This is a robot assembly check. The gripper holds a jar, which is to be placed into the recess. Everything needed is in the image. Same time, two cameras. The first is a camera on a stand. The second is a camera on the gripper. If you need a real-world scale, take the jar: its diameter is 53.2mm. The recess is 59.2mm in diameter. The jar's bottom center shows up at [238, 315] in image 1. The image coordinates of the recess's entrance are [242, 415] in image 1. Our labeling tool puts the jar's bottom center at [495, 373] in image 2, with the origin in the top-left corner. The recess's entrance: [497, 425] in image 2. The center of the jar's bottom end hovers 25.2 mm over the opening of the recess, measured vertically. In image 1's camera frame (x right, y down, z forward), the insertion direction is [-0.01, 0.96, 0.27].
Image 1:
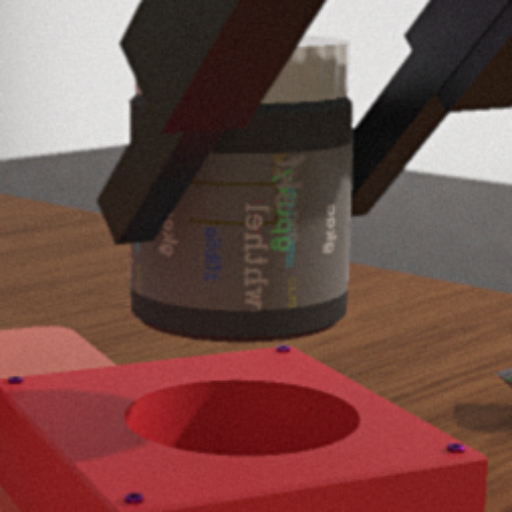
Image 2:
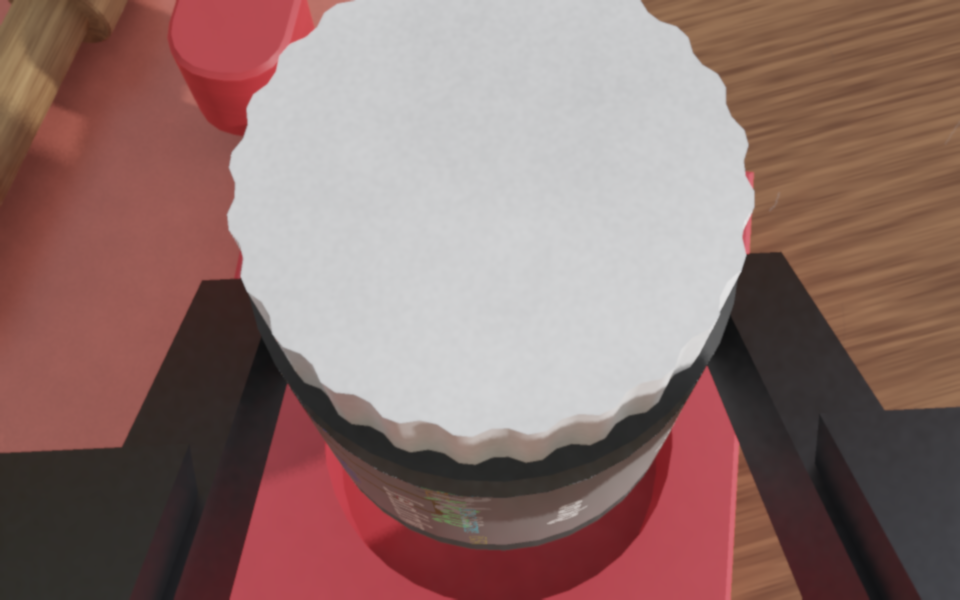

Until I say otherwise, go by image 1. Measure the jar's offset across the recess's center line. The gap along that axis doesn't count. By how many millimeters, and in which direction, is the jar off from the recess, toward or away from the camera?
1.6 mm away from the camera
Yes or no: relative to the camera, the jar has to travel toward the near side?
Yes
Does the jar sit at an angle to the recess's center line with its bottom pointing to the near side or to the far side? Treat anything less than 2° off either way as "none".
none
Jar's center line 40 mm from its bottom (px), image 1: [240, 152]
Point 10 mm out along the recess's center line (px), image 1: [242, 376]
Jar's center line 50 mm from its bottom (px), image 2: [491, 245]
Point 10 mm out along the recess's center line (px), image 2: [497, 411]
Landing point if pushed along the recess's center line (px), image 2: [496, 414]
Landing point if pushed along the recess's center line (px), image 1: [237, 412]
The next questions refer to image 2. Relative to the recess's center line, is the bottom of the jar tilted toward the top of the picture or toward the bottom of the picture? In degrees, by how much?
0°
